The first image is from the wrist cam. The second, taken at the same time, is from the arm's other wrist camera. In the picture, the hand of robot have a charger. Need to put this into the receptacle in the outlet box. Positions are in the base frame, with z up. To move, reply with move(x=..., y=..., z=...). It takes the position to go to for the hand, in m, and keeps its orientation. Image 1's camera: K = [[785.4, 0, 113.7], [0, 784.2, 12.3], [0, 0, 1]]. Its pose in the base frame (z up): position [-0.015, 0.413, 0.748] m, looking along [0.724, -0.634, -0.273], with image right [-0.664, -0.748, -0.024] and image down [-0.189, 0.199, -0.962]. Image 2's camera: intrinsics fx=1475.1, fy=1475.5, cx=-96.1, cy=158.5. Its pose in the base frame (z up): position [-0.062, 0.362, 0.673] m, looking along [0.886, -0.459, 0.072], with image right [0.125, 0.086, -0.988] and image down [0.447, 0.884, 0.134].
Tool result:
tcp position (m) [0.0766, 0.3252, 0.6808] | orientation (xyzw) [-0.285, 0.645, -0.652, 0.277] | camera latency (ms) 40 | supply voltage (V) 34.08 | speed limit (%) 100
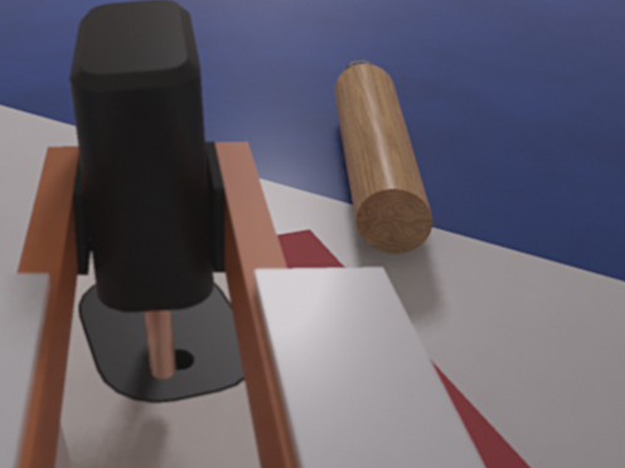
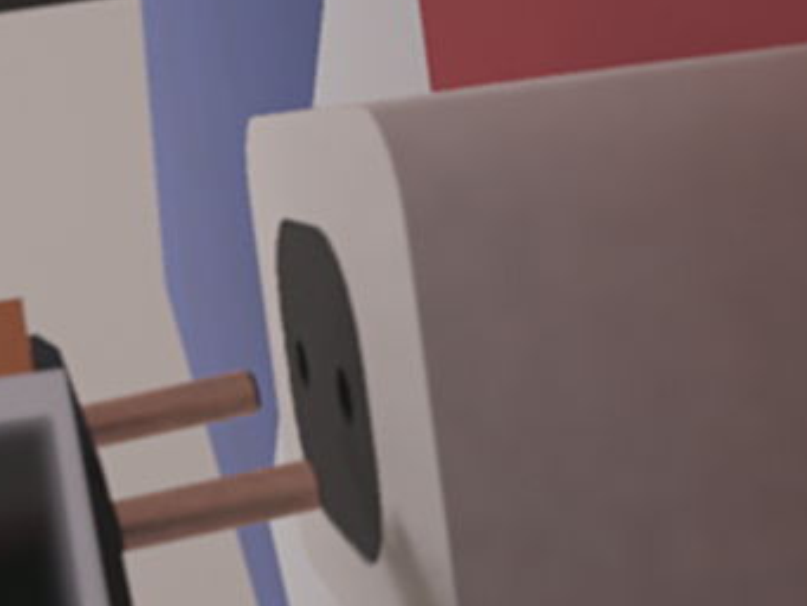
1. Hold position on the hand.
move(x=0.0766, y=0.3252, z=0.6808)
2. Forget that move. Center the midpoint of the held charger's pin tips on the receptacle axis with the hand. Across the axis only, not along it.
move(x=0.0822, y=0.3190, z=0.6808)
